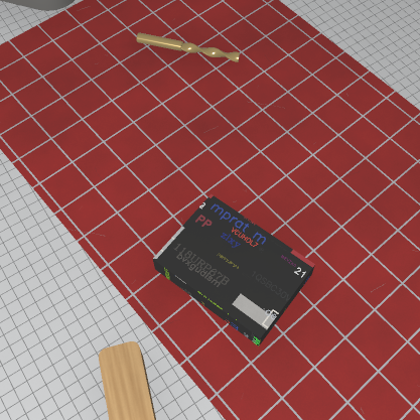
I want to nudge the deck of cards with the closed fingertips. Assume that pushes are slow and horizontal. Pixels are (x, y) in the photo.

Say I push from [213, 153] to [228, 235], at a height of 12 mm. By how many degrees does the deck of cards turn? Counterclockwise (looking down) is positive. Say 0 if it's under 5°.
19
